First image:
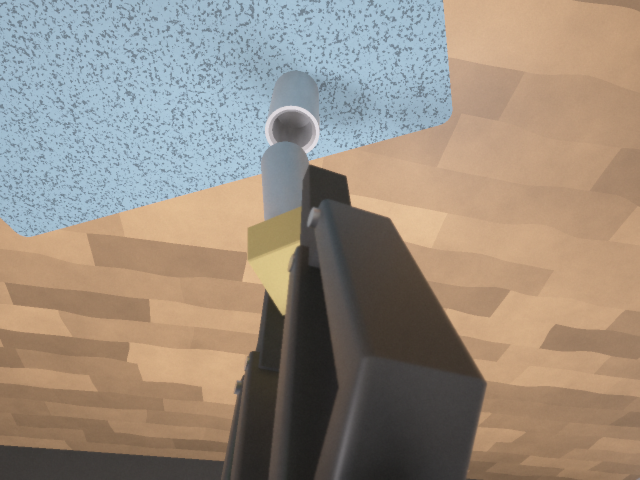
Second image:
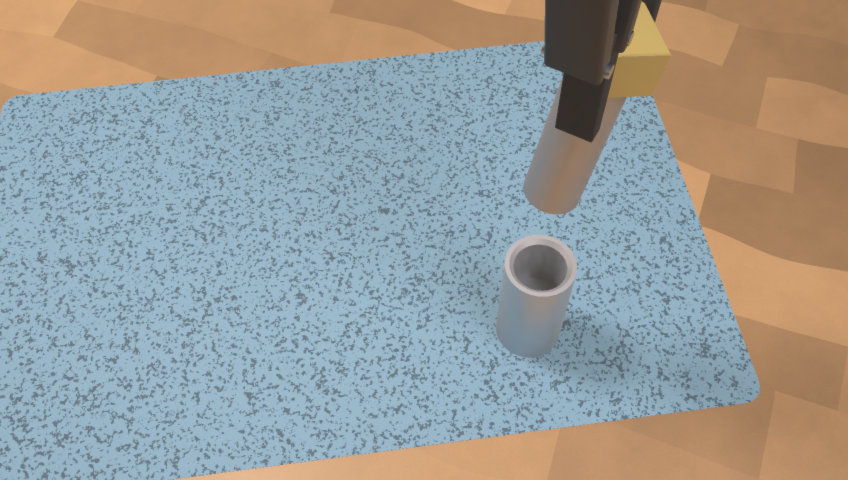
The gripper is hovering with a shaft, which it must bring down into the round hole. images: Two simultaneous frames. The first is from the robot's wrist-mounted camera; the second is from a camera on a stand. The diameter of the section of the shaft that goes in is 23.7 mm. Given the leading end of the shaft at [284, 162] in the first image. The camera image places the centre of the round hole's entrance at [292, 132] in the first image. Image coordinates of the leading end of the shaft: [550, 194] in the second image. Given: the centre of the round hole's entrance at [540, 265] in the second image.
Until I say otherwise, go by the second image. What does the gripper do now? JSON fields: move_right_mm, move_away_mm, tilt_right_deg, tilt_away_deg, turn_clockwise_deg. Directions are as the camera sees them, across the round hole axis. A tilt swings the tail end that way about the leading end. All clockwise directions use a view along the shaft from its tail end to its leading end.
{"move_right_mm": 2.0, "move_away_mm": -5.4, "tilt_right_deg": -7, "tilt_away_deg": -5, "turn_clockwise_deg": 0}
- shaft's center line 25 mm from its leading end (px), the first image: [288, 185]
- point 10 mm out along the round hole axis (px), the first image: [291, 139]
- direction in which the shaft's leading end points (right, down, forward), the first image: [-0.15, -0.57, 0.81]
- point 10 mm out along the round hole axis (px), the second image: [543, 253]
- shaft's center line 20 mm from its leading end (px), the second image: [563, 162]
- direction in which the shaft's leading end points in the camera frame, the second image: [-0.14, 0.58, 0.80]
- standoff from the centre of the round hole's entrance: 47 mm
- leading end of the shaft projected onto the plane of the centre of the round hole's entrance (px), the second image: [538, 254]
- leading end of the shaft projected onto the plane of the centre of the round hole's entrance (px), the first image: [289, 123]
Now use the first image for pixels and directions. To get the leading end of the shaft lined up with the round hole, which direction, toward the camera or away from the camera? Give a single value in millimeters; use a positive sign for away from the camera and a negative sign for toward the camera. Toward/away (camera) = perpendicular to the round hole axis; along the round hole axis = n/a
5
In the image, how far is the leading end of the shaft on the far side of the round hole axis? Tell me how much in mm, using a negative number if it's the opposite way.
-5
